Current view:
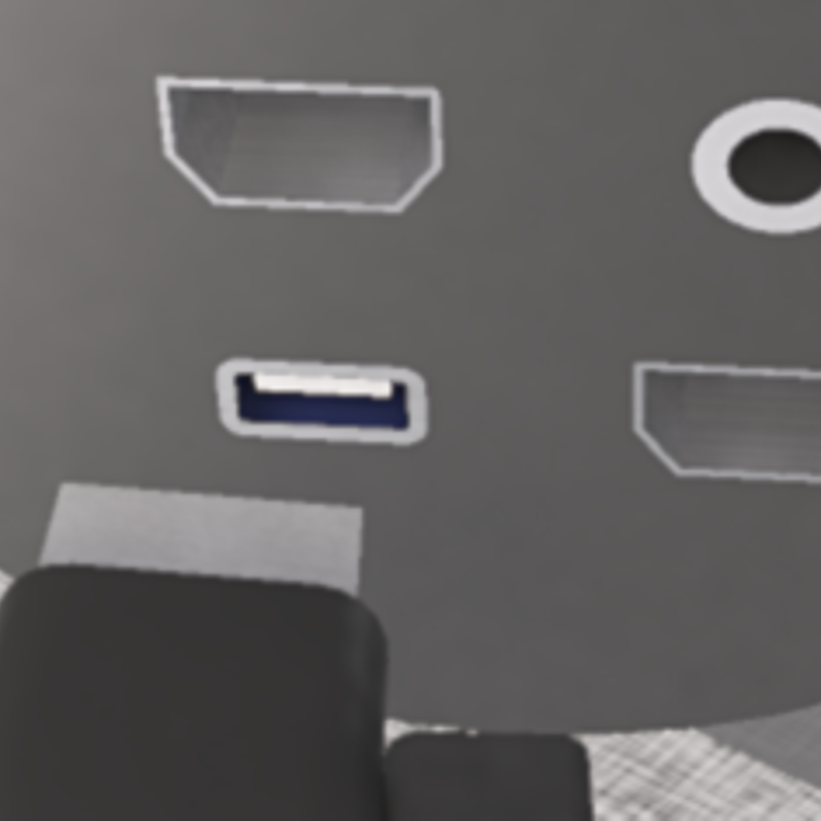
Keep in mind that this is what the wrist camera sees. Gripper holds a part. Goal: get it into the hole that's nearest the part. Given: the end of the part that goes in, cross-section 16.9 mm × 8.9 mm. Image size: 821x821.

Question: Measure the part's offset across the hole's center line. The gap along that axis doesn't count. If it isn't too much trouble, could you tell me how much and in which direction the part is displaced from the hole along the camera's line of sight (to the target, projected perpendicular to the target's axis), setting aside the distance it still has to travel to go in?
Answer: 1.1 mm toward the camera

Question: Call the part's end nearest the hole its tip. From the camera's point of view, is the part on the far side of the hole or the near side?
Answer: The near side

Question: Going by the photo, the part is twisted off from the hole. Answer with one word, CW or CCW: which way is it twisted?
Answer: CW

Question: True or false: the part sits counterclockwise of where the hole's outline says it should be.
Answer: False.

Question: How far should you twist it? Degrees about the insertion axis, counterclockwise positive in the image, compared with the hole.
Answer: +6

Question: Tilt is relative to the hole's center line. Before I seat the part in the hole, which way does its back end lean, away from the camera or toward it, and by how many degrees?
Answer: Toward the camera, by 22 degrees.

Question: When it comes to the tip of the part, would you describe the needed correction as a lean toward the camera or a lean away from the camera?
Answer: Toward

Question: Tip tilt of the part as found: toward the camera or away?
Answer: As found, the tip is tilted 22° away from the camera.
